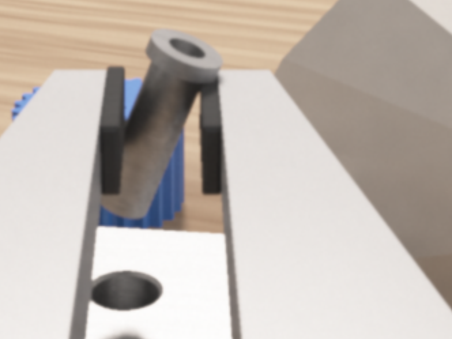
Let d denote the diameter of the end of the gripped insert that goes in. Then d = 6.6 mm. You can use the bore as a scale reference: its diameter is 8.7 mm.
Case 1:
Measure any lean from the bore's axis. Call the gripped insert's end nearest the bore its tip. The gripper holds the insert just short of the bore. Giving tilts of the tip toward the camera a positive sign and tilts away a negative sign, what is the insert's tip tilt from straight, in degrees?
-3°
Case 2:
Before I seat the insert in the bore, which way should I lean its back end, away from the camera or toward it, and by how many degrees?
Away from the camera, by 3 degrees.
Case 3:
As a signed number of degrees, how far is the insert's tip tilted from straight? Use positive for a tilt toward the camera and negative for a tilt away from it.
-3°
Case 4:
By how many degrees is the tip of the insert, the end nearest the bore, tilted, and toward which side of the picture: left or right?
21° to the left
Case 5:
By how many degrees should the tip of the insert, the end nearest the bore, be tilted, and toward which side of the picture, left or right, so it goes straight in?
21° to the right
